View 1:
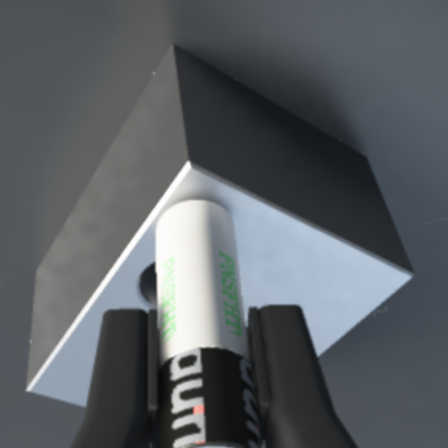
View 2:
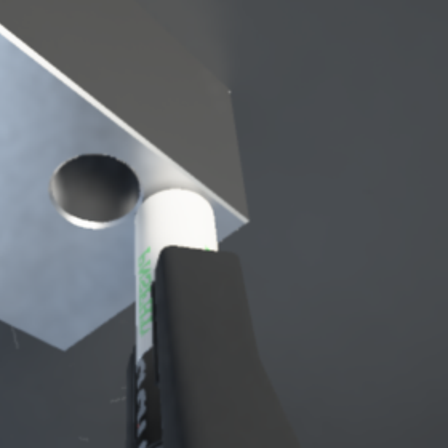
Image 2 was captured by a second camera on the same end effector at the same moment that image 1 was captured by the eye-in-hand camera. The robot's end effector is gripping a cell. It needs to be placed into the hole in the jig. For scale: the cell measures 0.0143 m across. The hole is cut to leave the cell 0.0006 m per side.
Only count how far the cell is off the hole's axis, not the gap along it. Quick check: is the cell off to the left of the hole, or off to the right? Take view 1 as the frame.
It's off to the right.
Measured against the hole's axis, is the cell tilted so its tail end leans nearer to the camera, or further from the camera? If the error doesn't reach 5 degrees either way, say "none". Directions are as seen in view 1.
none
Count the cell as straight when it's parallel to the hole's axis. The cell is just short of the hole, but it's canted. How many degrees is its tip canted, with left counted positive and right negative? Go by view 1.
-2.6°
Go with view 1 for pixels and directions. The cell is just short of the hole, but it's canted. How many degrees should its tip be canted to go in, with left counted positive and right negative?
+2.6°
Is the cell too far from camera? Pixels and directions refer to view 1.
No
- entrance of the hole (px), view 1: x=177, y=286
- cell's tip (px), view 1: x=195, y=230
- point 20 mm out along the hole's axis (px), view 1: x=184, y=364
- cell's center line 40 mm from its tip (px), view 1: x=207, y=410
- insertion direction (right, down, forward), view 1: [-0.06, -0.80, 0.60]
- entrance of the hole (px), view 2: x=96, y=192
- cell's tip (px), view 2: x=173, y=220
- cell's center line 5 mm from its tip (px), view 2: x=175, y=238
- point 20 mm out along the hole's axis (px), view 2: x=93, y=279
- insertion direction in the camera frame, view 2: [-0.02, -0.83, 0.56]
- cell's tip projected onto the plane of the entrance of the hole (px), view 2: x=173, y=218
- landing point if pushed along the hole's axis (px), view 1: x=195, y=228
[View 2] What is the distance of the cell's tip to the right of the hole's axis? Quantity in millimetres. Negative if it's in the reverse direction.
13.8
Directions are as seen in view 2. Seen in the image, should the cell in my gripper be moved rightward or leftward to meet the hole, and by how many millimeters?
Leftward, 13.8 mm
